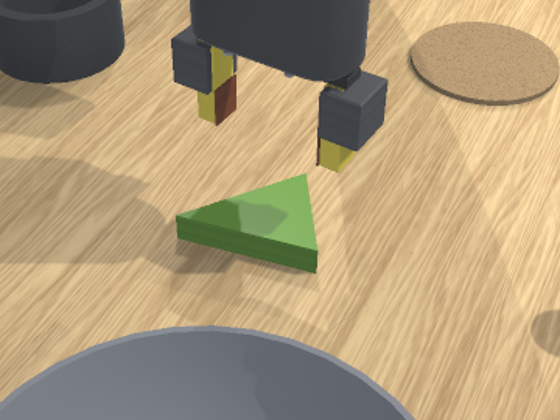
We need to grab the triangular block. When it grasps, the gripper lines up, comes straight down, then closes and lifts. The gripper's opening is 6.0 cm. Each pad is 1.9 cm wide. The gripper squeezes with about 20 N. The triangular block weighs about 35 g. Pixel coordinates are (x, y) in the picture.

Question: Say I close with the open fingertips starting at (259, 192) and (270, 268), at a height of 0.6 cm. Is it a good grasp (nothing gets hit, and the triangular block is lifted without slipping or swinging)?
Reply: Yes.
